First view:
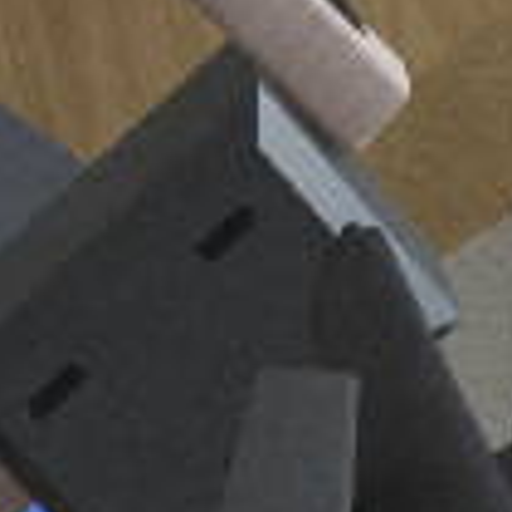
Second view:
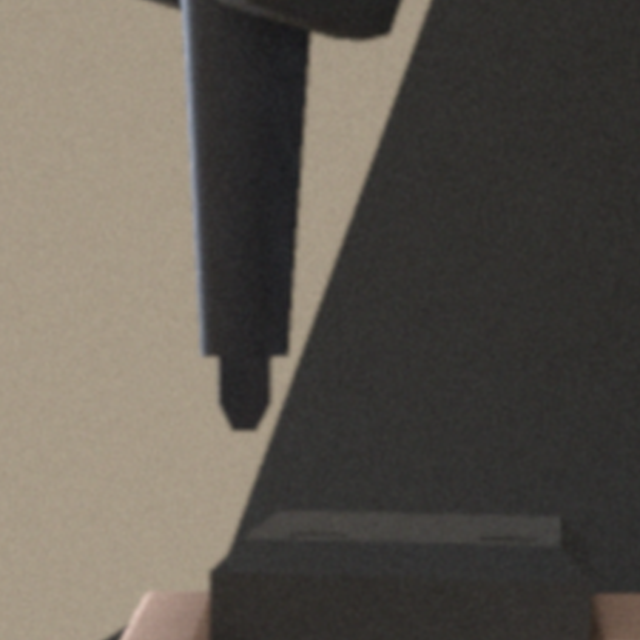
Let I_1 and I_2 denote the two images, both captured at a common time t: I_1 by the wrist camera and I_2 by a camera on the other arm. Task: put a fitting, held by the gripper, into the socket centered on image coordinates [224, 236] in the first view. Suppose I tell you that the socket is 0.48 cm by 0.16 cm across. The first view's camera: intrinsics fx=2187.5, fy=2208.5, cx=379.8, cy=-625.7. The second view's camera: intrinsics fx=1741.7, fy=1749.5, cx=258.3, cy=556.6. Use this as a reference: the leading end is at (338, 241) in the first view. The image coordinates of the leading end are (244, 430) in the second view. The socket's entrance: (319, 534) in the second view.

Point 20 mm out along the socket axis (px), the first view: (251, 366)
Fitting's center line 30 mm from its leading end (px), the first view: (399, 463)
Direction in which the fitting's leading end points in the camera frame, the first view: [-0.12, 0.02, 0.99]
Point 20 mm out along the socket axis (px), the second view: (321, 281)
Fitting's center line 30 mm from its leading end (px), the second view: (247, 49)
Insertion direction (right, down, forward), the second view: [0.00, 0.99, 0.15]
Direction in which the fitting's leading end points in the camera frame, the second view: [-0.01, 0.98, 0.18]
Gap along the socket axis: 8.0 mm
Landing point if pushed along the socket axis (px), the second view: (244, 528)
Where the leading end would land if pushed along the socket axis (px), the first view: (323, 196)
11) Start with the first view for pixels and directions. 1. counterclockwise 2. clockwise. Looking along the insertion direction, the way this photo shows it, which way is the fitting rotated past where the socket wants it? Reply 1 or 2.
1
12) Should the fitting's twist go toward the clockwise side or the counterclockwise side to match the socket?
clockwise
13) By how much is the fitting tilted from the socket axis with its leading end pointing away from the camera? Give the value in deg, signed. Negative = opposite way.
1
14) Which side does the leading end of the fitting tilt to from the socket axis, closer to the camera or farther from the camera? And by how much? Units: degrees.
Farther, 1°
